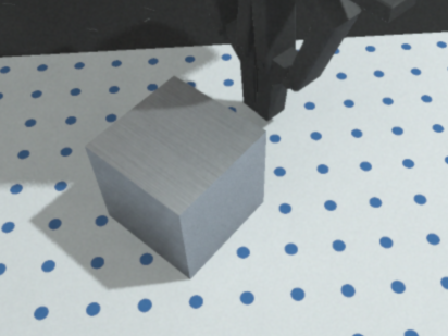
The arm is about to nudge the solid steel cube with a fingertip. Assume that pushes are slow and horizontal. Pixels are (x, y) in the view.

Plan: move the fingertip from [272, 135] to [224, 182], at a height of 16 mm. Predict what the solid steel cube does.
It slides, and turns clockwise by about 10° (seen from above).
